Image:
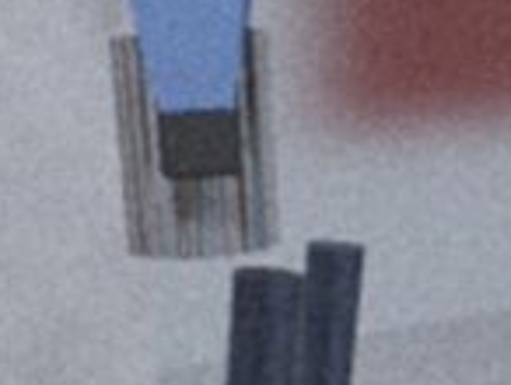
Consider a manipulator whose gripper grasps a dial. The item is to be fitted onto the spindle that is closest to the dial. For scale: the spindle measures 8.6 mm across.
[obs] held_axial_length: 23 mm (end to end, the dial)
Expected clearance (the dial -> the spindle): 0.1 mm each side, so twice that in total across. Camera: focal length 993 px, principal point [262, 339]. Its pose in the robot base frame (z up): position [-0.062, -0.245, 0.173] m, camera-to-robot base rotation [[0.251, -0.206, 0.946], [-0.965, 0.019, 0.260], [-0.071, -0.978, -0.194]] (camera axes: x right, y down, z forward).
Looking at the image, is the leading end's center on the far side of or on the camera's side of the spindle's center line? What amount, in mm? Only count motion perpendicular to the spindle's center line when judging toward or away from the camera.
Can't tell exactly from this view: somewhere between 10.0 mm to the camera's side and 1.0 mm to the camera's side. A closer look or another angle would help.

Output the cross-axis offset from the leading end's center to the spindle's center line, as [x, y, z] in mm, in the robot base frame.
[5.7, -6.3, -0.9]

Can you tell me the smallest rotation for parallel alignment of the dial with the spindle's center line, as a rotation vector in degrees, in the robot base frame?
[7, 2, 0]

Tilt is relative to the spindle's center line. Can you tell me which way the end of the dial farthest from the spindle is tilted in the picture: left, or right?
Left

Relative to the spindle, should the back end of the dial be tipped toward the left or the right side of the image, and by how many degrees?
Toward the right side, 8 degrees

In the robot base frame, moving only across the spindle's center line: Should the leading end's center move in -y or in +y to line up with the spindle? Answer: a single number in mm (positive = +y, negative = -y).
-6.3

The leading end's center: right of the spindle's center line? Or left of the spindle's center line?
left

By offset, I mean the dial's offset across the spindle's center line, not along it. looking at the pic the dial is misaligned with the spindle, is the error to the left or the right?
to the left

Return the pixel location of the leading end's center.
[204, 246]

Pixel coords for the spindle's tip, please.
[268, 273]

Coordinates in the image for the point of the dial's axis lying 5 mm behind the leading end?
[200, 202]

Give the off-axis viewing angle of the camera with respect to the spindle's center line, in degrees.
79

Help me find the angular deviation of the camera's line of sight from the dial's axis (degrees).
81

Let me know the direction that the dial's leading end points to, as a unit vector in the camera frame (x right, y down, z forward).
[0.06, 0.97, 0.25]

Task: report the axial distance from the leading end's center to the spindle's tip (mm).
3.3

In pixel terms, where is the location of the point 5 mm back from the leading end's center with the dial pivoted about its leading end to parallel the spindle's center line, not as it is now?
[206, 202]

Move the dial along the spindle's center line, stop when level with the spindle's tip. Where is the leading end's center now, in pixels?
[202, 274]
